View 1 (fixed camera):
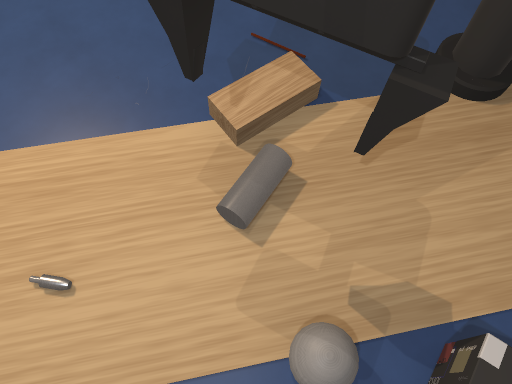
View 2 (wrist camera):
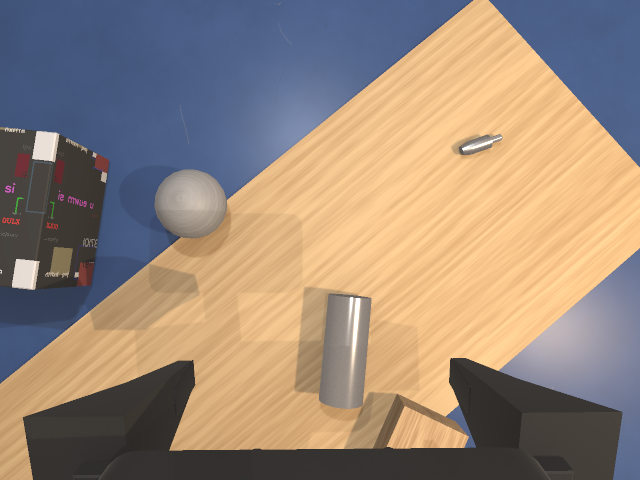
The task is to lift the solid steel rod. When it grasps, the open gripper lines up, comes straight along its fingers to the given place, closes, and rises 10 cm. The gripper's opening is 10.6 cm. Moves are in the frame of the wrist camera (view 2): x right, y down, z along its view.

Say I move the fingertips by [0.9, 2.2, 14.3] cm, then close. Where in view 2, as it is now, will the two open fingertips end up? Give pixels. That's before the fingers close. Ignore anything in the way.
[263, 340] and [401, 339]

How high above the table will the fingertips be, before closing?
1.7 cm

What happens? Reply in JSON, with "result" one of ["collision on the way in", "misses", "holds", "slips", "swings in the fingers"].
{"result": "holds"}

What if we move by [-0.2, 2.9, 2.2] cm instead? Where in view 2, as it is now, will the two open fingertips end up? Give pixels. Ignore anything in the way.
[205, 419] and [431, 417]

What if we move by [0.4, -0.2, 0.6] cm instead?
[207, 362] and [453, 359]

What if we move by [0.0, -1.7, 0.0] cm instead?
[194, 331] and [449, 328]
